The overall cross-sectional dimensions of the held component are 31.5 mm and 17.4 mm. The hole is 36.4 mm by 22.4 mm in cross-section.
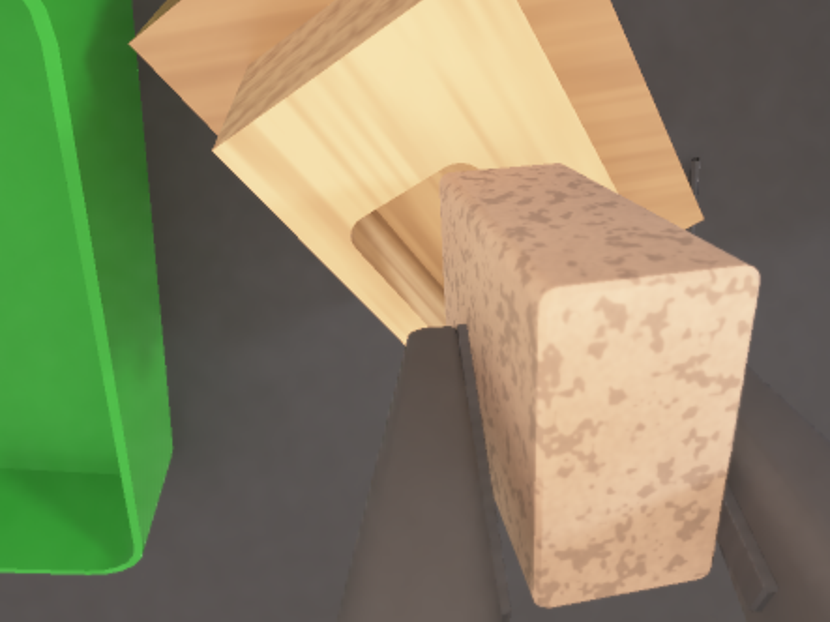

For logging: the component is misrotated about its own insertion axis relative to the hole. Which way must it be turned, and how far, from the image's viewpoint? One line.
counterclockwise 32 degrees

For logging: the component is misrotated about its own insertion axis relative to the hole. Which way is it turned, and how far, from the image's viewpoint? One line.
clockwise 32 degrees

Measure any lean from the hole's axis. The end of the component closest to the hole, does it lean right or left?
It leans left.

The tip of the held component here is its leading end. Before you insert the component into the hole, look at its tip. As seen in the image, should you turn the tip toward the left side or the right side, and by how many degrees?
The right side, 10 degrees

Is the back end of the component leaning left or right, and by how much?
Right, 10°

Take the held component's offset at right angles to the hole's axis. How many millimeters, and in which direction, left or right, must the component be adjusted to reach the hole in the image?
5 mm, left

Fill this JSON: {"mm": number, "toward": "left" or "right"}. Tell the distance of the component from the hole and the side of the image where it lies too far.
{"mm": 5, "toward": "right"}

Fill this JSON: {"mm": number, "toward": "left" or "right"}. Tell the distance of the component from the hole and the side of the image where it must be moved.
{"mm": 5, "toward": "left"}

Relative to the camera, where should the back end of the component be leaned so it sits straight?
Away from the camera

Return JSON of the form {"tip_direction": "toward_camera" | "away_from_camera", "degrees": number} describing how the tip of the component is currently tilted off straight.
{"tip_direction": "away_from_camera", "degrees": 16}

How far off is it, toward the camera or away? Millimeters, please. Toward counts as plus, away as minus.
+6 mm

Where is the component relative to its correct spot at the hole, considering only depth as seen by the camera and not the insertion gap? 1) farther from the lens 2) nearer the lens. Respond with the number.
2
